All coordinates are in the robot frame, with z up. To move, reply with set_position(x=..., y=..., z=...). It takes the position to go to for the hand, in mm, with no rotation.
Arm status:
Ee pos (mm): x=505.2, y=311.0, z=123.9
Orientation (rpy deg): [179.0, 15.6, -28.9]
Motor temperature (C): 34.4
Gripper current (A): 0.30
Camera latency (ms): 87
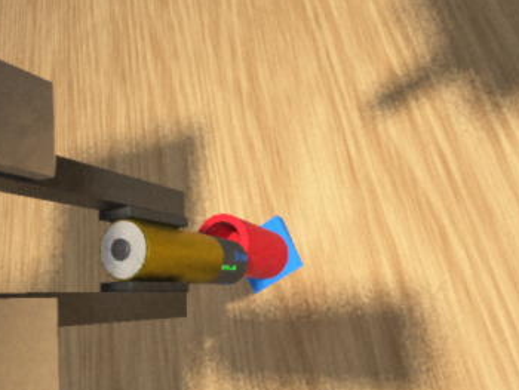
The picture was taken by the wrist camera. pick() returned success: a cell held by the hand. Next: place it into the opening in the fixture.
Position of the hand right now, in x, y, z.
x=505.2, y=311.0, z=123.9

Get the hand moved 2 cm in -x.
set_position(x=485.2, y=311.0, z=123.9)
